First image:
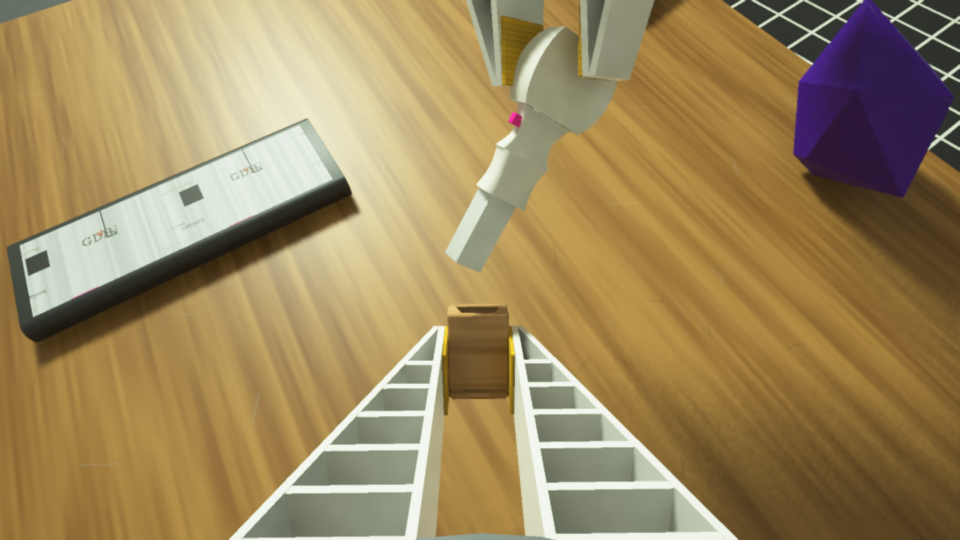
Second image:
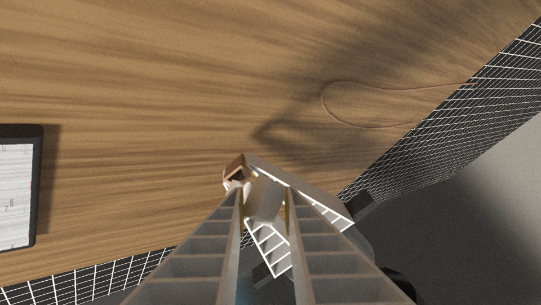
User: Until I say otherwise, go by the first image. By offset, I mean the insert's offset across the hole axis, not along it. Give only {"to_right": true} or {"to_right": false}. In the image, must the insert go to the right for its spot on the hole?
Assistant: {"to_right": true}
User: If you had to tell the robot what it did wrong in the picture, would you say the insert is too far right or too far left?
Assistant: I'd say it's too far left.
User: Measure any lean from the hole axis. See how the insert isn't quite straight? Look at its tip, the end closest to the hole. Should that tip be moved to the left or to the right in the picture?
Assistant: Right
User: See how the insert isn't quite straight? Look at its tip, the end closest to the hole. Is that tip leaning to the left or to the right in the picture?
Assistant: Left
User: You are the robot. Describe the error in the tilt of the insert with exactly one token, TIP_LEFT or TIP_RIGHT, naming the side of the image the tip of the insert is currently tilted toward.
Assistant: TIP_LEFT
